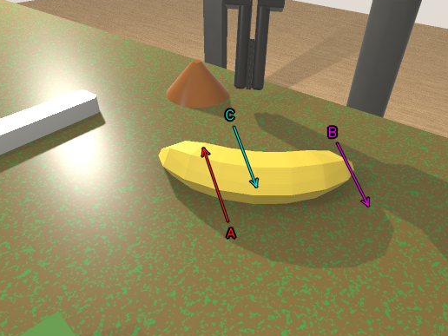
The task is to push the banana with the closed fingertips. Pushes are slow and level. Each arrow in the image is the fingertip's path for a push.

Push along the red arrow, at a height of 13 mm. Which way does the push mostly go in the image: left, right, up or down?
up

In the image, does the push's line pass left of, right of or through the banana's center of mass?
Left of it

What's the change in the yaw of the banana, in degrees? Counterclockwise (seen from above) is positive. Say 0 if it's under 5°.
-42
